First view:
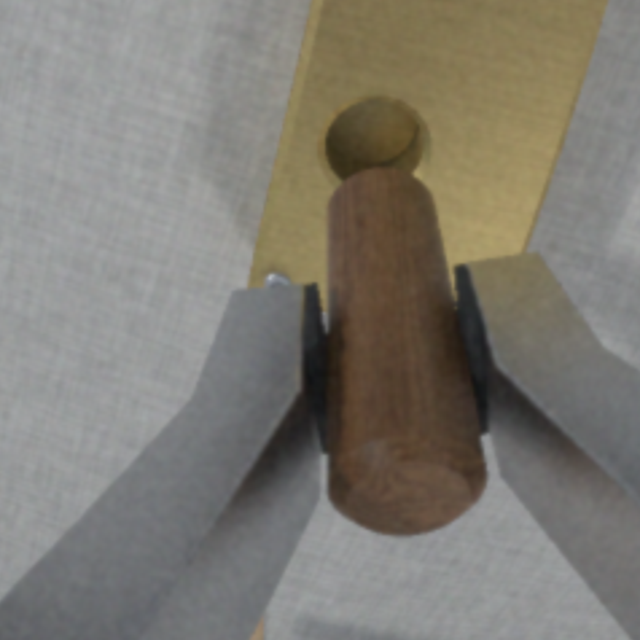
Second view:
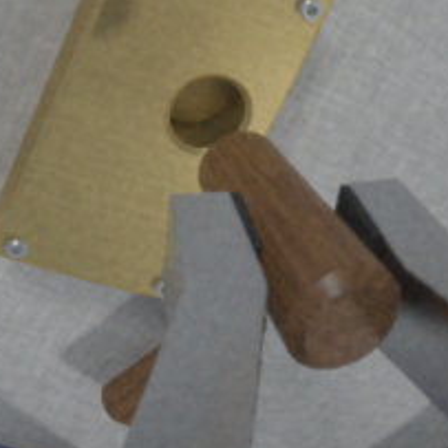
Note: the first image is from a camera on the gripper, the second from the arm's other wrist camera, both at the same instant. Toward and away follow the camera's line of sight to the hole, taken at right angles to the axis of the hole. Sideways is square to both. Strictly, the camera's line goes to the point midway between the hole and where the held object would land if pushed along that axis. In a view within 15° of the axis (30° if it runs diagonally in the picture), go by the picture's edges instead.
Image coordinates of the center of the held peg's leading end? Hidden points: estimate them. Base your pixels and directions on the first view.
[380, 208]

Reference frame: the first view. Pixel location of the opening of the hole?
[374, 149]

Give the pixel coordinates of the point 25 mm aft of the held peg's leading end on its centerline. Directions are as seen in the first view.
[391, 313]

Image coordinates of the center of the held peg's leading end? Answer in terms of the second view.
[236, 167]

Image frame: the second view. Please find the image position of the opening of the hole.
[209, 116]

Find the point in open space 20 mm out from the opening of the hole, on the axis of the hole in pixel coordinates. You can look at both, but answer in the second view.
[232, 158]

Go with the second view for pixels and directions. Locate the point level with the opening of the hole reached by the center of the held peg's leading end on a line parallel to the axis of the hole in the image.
[209, 115]

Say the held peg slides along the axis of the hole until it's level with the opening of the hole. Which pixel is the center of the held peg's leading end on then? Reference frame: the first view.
[374, 150]

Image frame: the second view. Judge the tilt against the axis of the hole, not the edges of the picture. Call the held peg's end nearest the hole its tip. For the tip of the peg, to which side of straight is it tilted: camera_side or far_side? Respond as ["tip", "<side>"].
["tip", "far_side"]

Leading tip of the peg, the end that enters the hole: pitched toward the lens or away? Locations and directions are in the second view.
Away

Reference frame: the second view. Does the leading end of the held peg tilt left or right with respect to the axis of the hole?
Left

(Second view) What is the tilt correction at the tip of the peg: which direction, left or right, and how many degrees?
Right, 3°

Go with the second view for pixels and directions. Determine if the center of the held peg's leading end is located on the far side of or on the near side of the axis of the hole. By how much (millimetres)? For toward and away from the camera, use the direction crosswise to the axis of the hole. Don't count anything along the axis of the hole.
0.1 mm to the near side

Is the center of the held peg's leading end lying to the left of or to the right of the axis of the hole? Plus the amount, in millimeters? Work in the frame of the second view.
0.1 mm right

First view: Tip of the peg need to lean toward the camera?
No

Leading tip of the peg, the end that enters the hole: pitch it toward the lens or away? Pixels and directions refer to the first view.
Away
